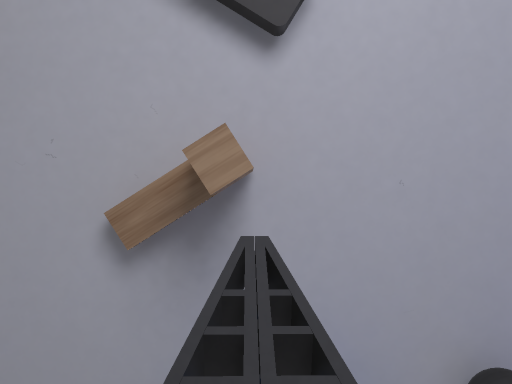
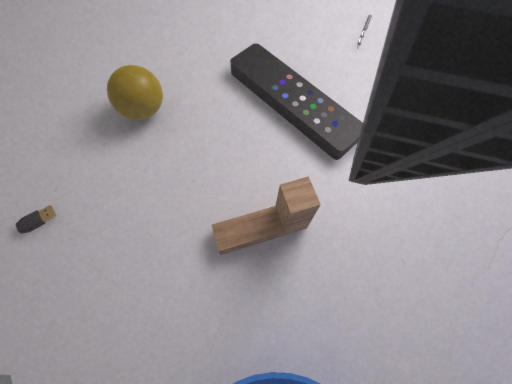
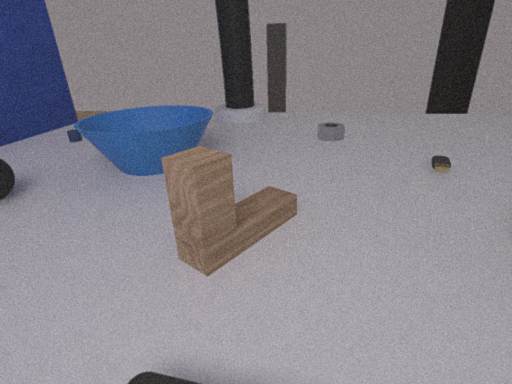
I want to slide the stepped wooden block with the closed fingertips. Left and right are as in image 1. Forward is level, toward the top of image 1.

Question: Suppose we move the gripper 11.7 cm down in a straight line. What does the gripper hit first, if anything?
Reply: Nothing
